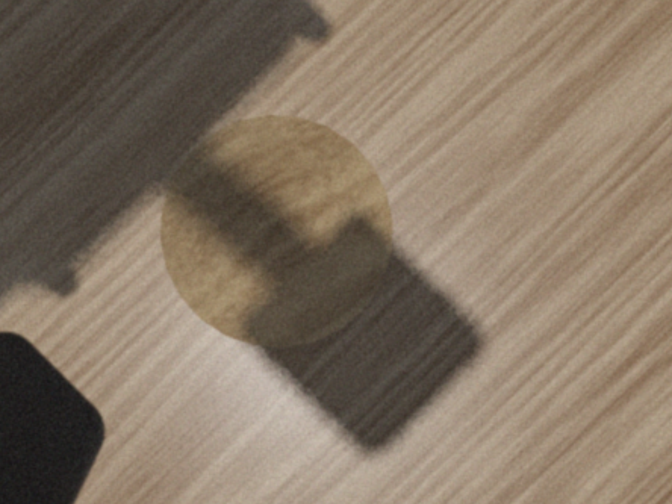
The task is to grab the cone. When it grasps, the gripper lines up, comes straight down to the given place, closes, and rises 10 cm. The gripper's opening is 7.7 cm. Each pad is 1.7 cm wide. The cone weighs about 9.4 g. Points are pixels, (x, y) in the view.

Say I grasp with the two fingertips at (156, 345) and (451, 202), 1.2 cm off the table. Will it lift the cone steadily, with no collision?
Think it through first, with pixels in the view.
Way in: clear.
The fingers overlap it by 0.4 cm from their tips.
They meet a corner or a slope.
That's too steep for friction to hold.
Answer: No
